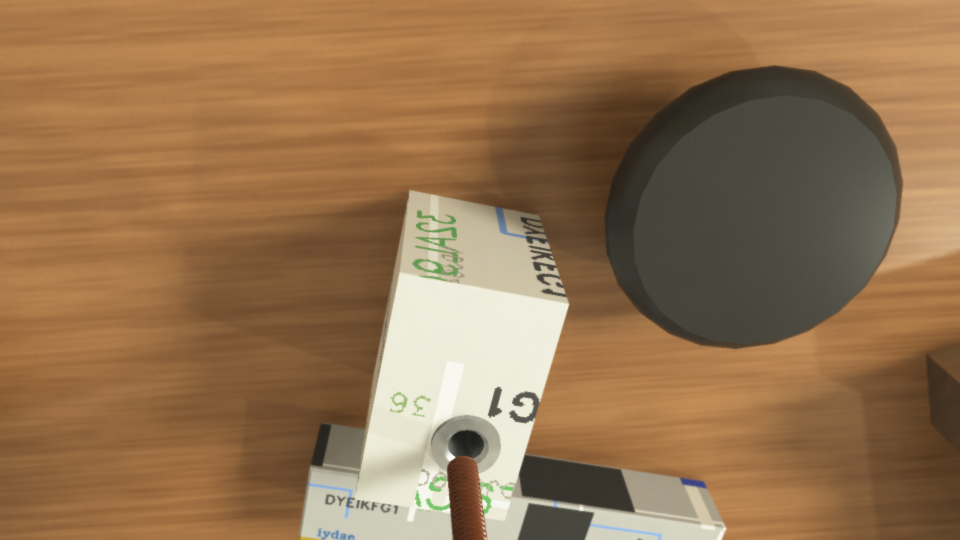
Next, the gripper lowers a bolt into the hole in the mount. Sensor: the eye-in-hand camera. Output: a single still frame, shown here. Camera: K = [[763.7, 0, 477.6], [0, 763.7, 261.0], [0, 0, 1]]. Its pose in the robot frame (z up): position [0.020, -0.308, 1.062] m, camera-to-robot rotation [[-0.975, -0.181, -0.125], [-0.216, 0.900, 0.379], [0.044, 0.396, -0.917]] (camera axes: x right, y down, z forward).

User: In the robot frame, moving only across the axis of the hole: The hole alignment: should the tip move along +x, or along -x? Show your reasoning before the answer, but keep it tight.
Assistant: Move right ≈ 0.9 mm, along [-0.97, -0.24, 0.00]
Move to the far side ≈ -1.1 mm, along [-0.24, 0.97, 0.00]
x: 0.9 × -0.97 + -1.1 × -0.24 = -0.6 mm
=> -x
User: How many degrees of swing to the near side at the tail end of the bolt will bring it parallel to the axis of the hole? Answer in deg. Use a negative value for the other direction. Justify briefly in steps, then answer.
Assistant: If it were straight, the bolt would be seen about 38° from end-on
It's seen about 41° from end-on
Its tail end leans 41 - 38 = 3° to the far side, so its tip points to the near side
=> 3
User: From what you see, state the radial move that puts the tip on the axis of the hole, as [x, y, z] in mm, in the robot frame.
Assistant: [-0.7, -1.3, 0.0]
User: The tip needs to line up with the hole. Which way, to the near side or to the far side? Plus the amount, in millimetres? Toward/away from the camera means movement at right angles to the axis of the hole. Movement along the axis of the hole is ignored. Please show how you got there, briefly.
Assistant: Tip at [462, 467], hole at [466, 448]
Gap along the axis ≈ 4.4 mm
Pushed straight in, it lands at [461, 452]
Its miss has a component of 4.5 px to the far side
Scale that way ≈ 4.18 px/mm
Offset = 4.5 / 4.18 = 1.1 mm
=> near side, 1.1 mm
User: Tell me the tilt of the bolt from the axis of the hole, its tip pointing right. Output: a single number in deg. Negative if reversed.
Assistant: -3
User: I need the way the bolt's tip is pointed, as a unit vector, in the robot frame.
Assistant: [0.06, -0.03, -1.00]
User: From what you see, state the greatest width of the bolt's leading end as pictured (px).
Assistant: 30 px
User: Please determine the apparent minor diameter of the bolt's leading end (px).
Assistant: 24 px
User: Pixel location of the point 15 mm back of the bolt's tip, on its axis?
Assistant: [468, 525]
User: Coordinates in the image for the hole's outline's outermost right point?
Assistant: [484, 447]
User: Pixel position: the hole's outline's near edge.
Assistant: [465, 433]
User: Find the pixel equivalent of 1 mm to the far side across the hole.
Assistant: 4.2
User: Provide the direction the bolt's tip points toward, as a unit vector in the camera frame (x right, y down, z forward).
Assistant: [-0.09, -0.43, 0.90]
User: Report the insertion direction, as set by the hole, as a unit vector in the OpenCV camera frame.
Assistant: [-0.04, -0.40, 0.92]
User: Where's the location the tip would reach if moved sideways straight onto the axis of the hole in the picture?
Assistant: [466, 462]
